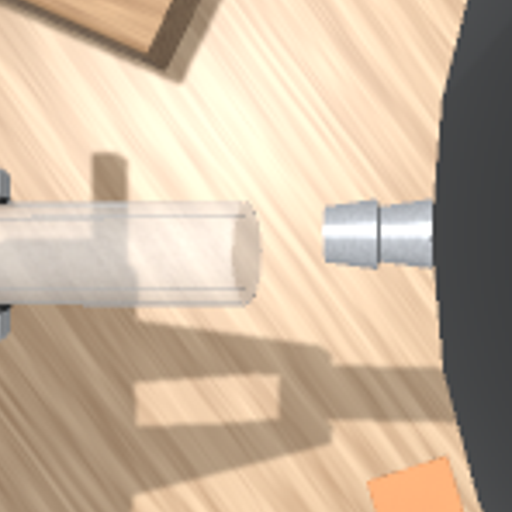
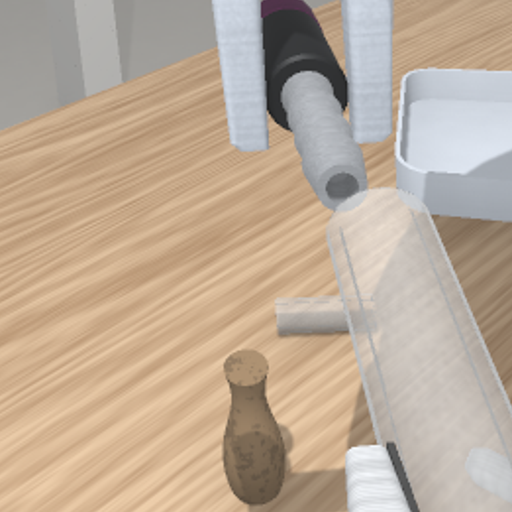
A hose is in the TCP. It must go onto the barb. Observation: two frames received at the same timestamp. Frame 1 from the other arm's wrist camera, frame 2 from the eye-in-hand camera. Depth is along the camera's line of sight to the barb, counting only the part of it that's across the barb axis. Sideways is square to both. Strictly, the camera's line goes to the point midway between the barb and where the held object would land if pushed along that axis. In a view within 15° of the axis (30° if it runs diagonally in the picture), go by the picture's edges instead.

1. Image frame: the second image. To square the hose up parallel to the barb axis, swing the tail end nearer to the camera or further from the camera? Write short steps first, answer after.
If it were straight, the hose would be seen about 37° from end-on
It's seen about 47° from end-on
Its tail end leans 47 - 37 = 10° further from the camera, so its leading end points nearer to the camera
=> Nearer
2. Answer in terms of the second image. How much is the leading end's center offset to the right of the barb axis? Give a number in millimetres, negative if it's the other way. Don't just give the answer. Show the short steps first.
Leading end at (378, 227), barb at (342, 188)
Gap along the axis ≈ 9.3 mm
Pushed straight on, it lands at (359, 183)
Its miss has a component of 17.5 px to the right
Scale that way ≈ 7.61 px/mm
Offset = 17.5 / 7.61 = 2.3 mm
=> 2.3
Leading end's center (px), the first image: (247, 253)
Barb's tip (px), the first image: (324, 234)
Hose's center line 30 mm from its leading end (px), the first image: (10, 254)
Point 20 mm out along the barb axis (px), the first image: (157, 235)
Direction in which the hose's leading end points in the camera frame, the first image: [1.00, -0.01, -0.09]
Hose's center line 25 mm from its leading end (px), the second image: (451, 448)
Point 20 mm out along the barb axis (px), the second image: (383, 295)
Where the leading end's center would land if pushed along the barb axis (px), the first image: (324, 253)
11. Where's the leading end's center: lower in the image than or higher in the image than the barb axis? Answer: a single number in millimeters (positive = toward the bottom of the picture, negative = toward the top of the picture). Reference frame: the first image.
2.3
